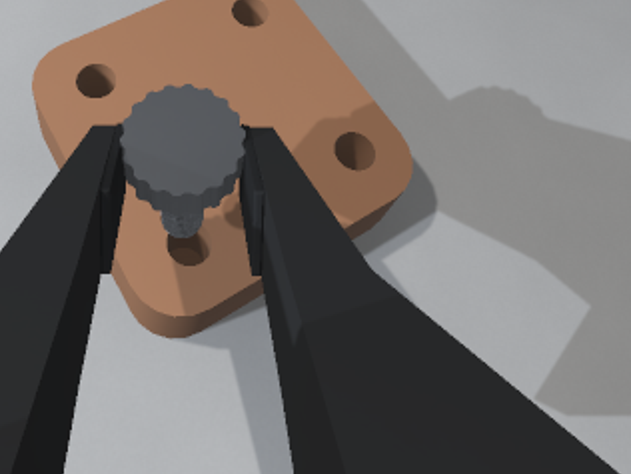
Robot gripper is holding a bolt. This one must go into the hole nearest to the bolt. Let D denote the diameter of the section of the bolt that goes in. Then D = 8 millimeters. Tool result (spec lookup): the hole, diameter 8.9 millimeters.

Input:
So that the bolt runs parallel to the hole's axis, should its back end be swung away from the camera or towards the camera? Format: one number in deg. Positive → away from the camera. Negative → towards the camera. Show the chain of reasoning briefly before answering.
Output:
If it were straight, the bolt would be seen about 20° from end-on
It's seen about 23° from end-on
Its back end leans 23 - 20 = 3° away from the camera, so its leading end points towards the camera
=> -3
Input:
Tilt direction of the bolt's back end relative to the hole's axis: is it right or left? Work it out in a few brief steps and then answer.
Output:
Leading end at [181, 218]
30 mm back along its center line: [182, 140]
If it were straight, that would be at [194, 148]
The difference has a component of 13.3 px left
At about 6.56 px/mm, that's 13.3 / 6.56 = 2.0 mm
Its back end leans asin(2.0 / 30) = 4° that way, so its leading end points right
=> Left
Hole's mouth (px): [189, 243]
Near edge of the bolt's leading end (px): [177, 238]
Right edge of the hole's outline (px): [211, 248]
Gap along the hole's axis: 9.6 mm
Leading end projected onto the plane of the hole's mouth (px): [178, 235]
